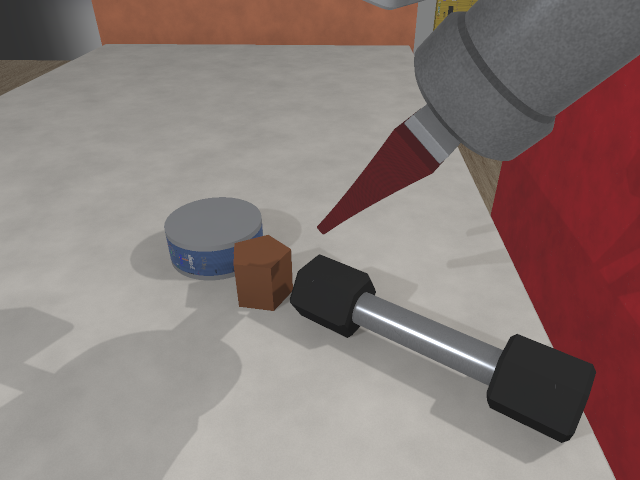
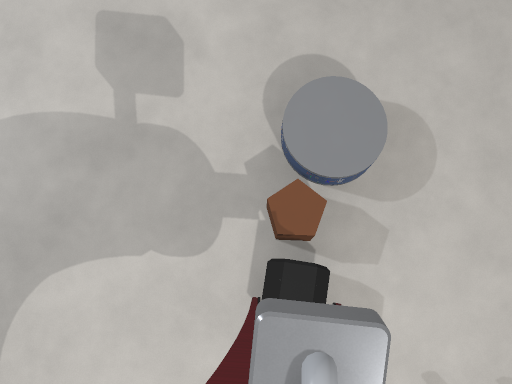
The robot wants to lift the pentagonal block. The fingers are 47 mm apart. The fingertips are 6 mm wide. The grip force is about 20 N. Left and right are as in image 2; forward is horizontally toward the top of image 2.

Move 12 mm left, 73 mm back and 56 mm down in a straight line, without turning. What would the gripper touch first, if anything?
Nothing
